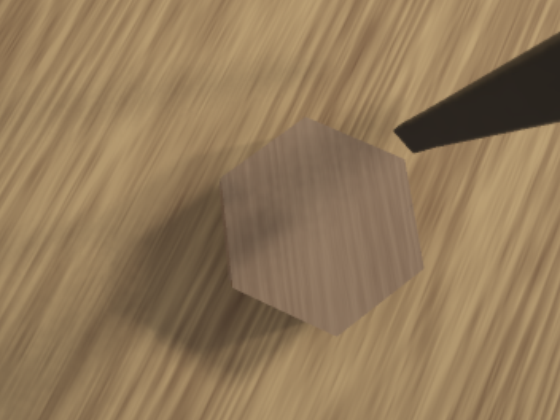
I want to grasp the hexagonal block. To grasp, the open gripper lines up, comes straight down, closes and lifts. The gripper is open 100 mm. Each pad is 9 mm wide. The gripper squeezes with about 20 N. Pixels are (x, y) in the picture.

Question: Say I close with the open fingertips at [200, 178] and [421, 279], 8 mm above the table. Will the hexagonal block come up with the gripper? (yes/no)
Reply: yes
